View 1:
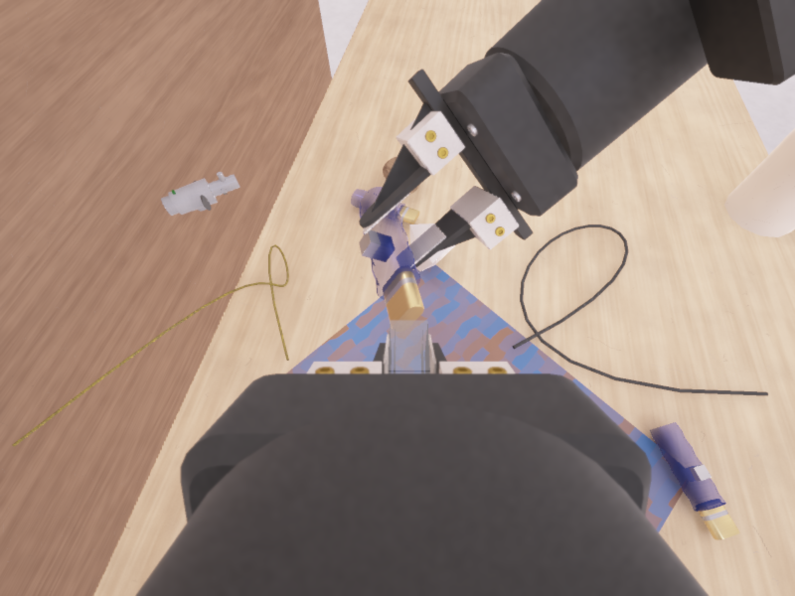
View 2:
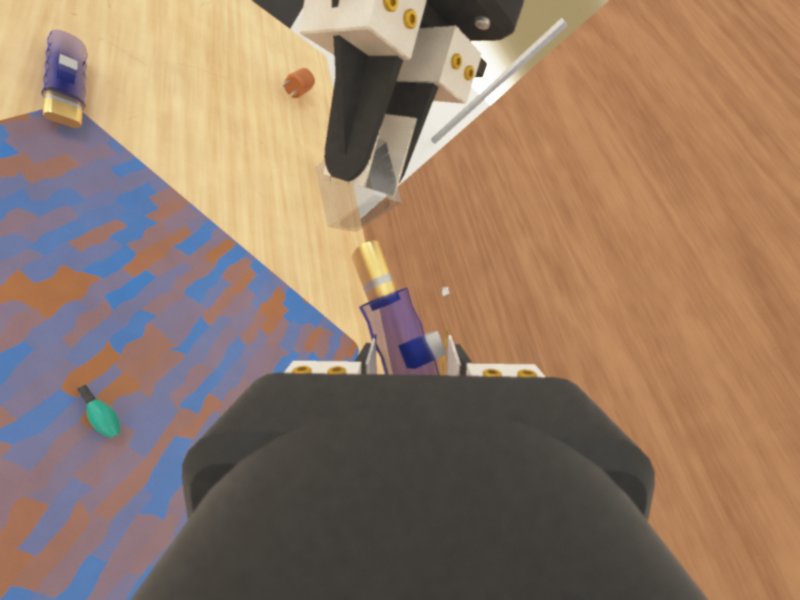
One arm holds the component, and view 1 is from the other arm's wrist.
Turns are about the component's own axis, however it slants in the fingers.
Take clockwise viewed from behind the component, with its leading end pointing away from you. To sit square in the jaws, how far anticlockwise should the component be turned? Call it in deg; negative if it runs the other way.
20

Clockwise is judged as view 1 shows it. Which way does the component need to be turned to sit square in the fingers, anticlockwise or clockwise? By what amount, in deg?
20 degrees clockwise
